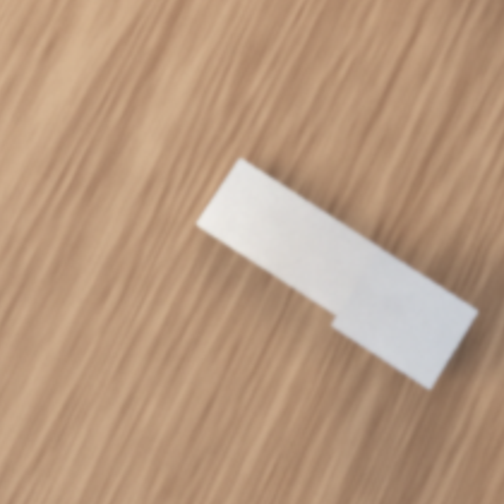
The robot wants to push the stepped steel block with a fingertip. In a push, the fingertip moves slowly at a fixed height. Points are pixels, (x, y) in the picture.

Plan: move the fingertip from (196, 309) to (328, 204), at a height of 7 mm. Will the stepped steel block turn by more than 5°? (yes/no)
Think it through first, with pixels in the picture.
In the picture, it goes mostly right.
The center of mass is at (370, 290).
The push's line passes above the center of mass.
Pushing right, above the center of mass, turns it clockwise.
Answer: yes
